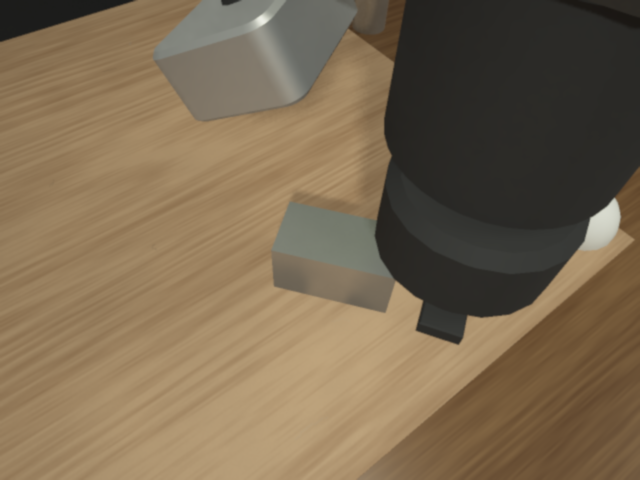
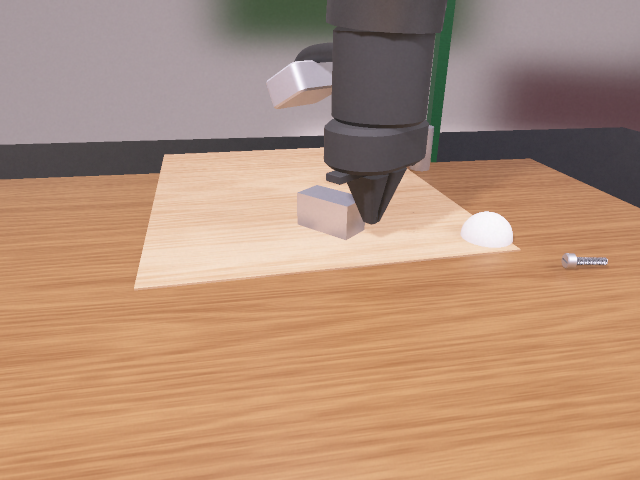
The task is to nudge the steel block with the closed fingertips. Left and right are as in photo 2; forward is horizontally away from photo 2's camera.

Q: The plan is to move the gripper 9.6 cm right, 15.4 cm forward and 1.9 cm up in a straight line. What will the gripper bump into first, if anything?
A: Nothing
